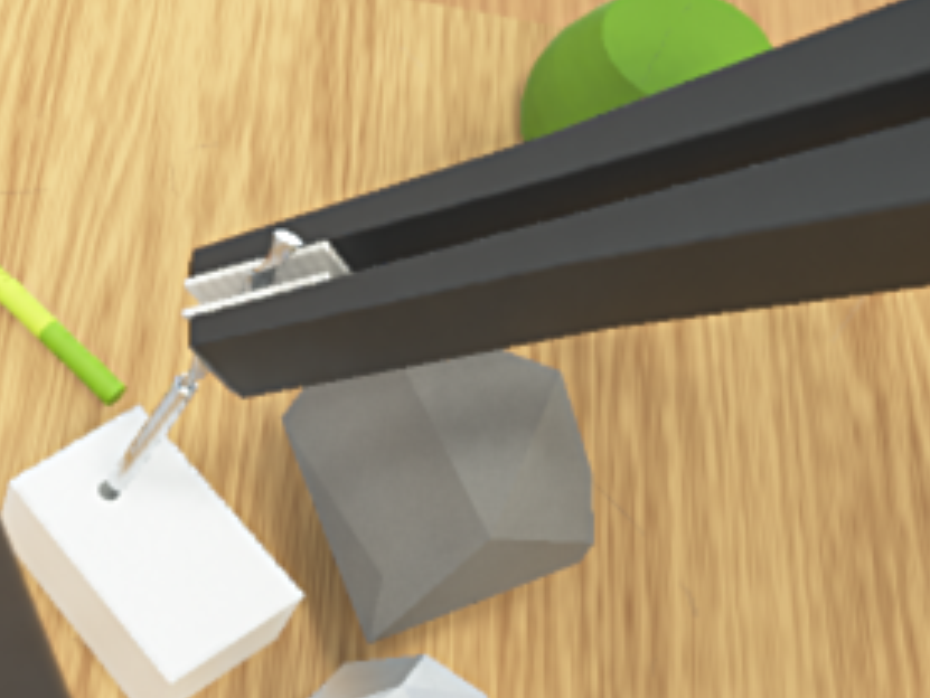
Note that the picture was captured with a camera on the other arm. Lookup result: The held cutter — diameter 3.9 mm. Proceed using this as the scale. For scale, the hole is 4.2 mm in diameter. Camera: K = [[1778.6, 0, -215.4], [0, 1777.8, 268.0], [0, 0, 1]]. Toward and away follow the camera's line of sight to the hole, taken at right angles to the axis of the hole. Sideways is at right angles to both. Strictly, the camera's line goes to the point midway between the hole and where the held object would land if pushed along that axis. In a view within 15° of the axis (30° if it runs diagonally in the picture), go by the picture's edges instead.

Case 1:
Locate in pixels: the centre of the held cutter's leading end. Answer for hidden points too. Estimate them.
(117, 482)
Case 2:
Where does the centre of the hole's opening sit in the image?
(109, 490)
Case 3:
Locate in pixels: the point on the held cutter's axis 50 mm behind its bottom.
(244, 300)
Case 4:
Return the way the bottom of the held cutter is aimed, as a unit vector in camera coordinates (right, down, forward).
[-0.24, 0.63, 0.74]
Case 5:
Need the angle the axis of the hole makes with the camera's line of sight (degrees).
29°
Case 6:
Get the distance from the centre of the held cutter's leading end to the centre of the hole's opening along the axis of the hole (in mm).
4 mm
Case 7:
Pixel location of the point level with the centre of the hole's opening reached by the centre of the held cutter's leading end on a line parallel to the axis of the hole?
(113, 493)
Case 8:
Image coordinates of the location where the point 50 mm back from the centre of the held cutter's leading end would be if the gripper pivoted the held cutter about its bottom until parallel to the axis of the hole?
(174, 324)
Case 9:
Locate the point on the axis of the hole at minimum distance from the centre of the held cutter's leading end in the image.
(112, 480)
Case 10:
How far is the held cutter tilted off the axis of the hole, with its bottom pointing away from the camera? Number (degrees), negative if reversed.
-11
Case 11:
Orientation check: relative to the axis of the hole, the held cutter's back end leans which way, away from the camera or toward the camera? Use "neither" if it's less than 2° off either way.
Away
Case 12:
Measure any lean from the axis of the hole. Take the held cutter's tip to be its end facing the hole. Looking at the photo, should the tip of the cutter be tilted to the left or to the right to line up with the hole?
To the right.
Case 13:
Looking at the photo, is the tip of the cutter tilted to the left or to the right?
To the left.
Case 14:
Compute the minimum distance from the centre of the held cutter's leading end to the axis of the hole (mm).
1 mm
